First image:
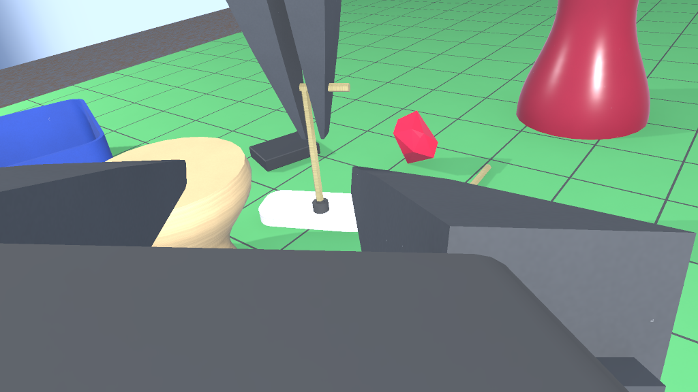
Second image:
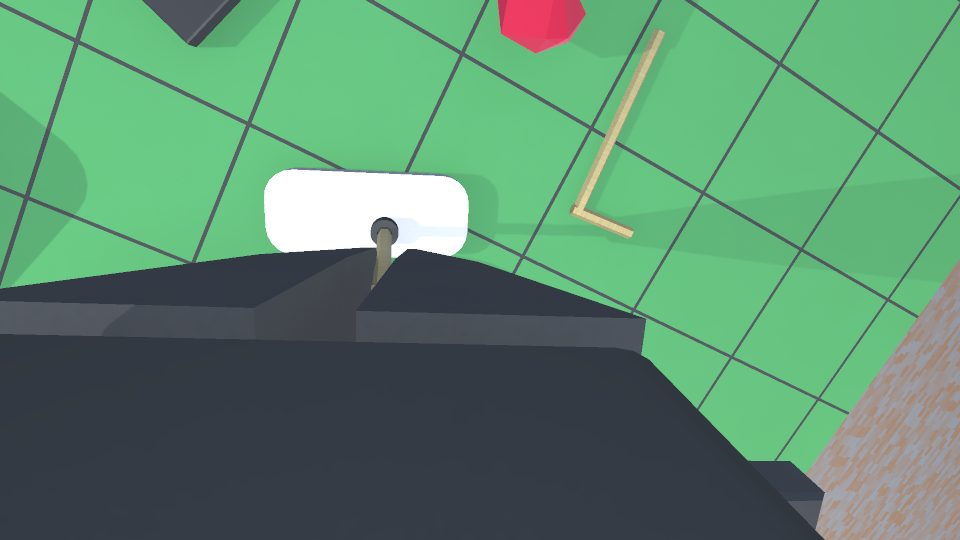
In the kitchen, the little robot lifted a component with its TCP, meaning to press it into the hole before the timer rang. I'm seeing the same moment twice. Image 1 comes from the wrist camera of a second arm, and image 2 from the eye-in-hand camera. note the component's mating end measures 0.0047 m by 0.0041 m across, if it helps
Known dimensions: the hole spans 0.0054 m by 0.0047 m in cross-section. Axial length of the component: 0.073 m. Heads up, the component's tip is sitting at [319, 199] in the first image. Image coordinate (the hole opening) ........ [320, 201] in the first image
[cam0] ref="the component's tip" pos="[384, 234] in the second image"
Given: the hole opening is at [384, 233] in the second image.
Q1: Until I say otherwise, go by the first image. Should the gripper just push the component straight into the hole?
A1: Yes. It's lined up and straight, so guide it straight in.

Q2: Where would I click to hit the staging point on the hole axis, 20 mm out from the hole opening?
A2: [316, 173]

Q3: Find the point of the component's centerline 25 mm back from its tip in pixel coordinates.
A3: [315, 163]

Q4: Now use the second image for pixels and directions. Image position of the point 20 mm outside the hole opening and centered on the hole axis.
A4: [383, 246]

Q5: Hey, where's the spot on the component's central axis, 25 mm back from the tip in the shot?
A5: [383, 250]

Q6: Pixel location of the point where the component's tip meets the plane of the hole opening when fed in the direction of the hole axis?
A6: [384, 233]

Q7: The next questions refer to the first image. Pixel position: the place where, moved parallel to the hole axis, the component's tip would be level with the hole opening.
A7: [320, 201]
